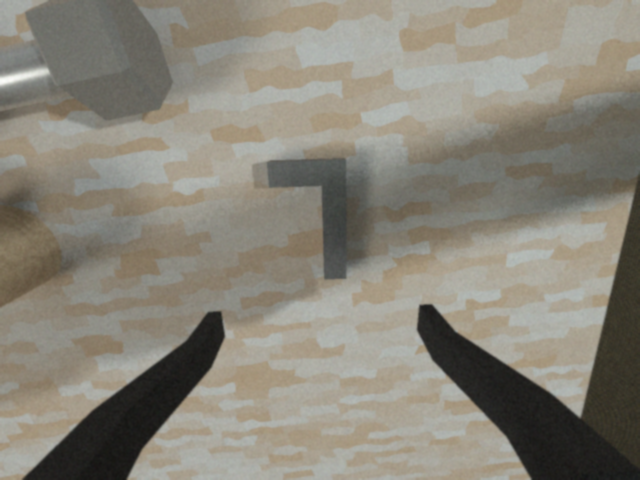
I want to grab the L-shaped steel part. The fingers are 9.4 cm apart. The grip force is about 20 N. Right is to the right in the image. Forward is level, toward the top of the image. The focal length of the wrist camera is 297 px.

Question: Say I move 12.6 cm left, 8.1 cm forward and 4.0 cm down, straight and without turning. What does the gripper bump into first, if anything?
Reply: Nothing

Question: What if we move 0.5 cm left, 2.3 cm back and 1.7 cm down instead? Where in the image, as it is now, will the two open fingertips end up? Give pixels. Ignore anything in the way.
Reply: (228, 339) and (394, 334)

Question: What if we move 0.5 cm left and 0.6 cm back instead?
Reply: (214, 335) and (406, 328)

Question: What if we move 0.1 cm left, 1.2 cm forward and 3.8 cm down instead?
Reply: (237, 268) and (396, 262)
